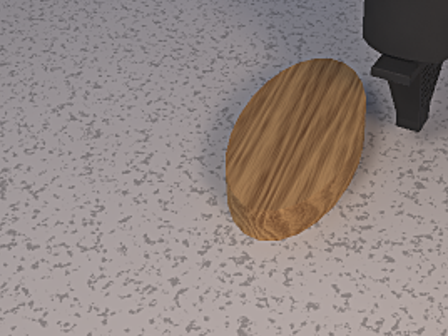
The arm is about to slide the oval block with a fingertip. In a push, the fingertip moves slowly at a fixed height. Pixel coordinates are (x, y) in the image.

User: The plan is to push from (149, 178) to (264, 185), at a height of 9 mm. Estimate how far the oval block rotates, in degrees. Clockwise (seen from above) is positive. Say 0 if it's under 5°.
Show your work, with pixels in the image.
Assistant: In the image, it goes mostly right.
The center of mass is at (299, 139).
The push's line passes below the center of mass.
Pushing right, below the center of mass, turns it counterclockwise.
Answer: -19
